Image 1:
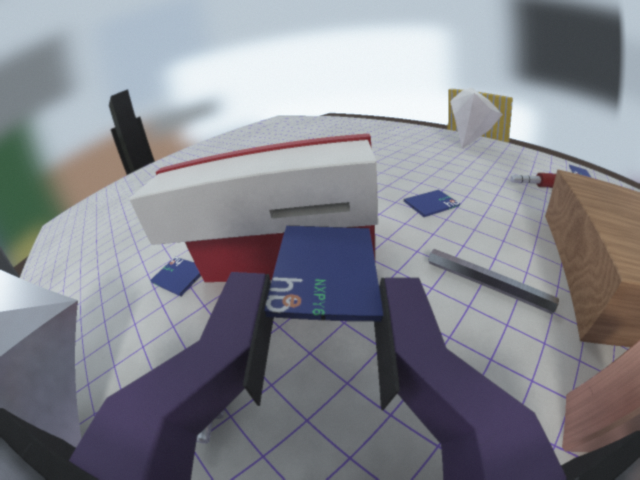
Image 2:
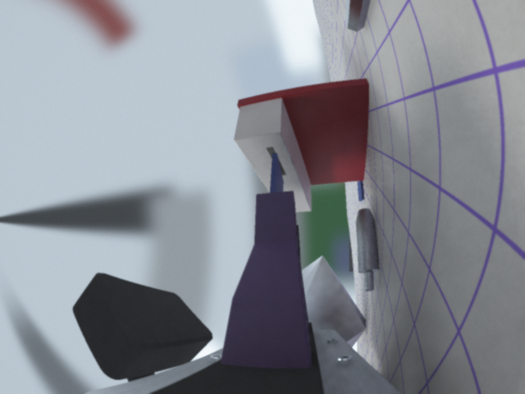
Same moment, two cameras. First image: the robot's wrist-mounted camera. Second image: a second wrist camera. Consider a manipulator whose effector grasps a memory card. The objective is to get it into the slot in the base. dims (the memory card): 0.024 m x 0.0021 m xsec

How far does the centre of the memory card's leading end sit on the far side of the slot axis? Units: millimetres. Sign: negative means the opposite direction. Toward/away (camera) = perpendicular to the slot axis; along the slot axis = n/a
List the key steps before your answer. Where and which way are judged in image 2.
Image 2: leading end at (278, 168), slot at (277, 162)
Image 1: leading end at (327, 229), slot at (309, 210)
Let g be the gap along the axis, d the offset away from image 2's camera, and s the offset to the right in image 2
s ≈ 0.8 mm
In image 2 it looks 2.7 mm out along the axis: 0.82 g + 0.57 d = 2.7
In image 1 it looks 6.1 mm across the axis (right is positive): -1.0 d - 0.01 s = 6.1
Solving: g = 7.5 mm, d = -6.1 mm
So: -6.1

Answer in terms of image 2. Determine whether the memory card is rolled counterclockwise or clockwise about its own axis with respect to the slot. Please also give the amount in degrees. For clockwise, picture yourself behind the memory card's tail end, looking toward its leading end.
Clockwise, 8 degrees

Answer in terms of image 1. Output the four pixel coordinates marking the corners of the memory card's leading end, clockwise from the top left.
(286, 224), (369, 227), (368, 233), (286, 230)

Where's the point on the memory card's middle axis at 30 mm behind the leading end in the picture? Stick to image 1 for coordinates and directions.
(323, 310)

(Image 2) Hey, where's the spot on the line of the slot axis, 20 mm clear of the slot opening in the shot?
(275, 198)

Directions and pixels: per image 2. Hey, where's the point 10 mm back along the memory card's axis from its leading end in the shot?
(277, 187)

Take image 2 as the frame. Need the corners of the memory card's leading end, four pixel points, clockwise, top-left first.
(272, 152), (277, 152), (283, 181), (279, 181)

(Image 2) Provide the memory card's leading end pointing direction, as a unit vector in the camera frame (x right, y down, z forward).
[0.07, -0.90, 0.43]

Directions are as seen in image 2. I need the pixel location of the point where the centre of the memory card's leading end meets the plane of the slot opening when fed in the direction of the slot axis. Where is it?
(279, 155)

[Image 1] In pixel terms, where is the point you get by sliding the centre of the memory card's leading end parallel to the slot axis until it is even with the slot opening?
(328, 216)

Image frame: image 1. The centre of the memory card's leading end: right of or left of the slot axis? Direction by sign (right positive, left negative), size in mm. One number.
6.1

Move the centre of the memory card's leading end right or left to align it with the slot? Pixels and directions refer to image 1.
Left
